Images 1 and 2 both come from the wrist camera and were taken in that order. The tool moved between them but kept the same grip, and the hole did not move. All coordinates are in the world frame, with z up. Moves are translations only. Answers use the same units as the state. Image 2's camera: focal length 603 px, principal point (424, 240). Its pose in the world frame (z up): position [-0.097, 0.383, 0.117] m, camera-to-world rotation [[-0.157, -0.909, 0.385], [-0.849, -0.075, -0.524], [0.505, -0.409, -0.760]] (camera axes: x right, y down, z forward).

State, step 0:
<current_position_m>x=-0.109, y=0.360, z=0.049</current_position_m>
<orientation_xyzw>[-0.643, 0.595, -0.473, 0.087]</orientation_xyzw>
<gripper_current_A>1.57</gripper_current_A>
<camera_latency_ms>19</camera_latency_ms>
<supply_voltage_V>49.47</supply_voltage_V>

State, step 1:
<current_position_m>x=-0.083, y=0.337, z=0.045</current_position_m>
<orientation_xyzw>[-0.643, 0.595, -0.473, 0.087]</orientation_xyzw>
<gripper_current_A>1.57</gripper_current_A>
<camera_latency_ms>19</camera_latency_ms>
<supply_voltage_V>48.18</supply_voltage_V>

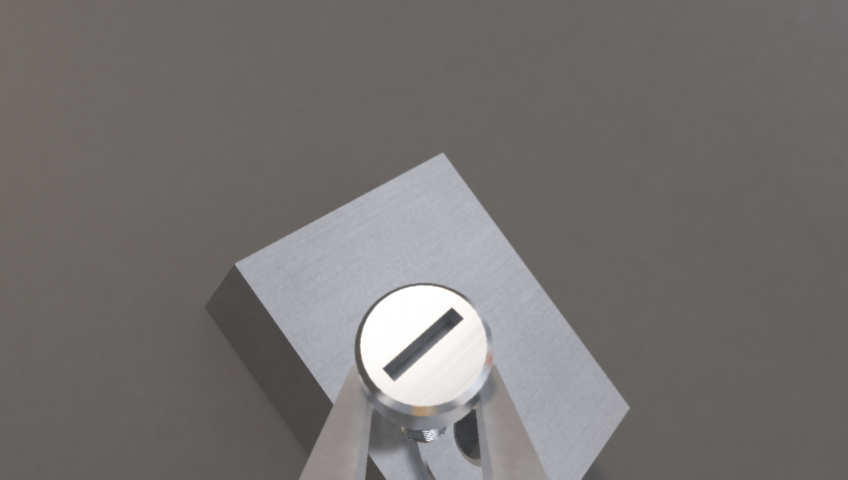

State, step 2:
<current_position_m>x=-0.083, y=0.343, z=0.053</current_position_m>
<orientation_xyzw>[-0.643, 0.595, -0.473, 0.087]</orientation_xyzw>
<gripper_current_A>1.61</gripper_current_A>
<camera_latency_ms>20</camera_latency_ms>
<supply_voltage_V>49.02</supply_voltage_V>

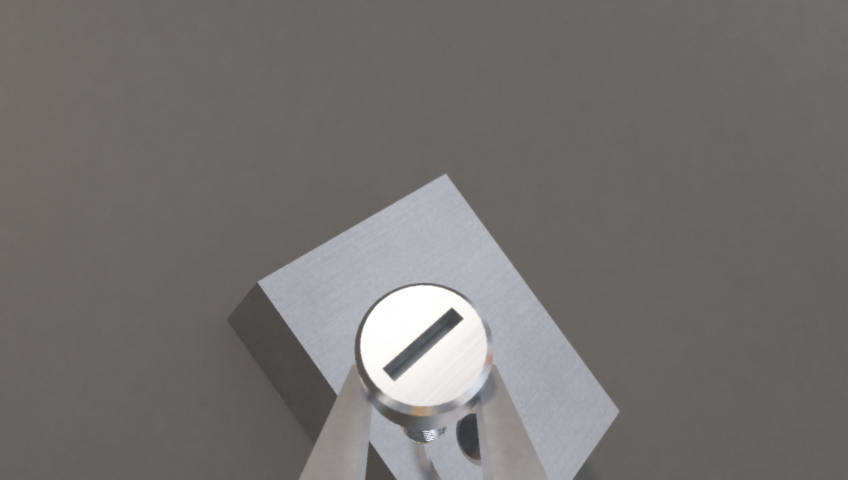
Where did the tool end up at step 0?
x=-0.109, y=0.360, z=0.049
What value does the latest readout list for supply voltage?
49.02 V
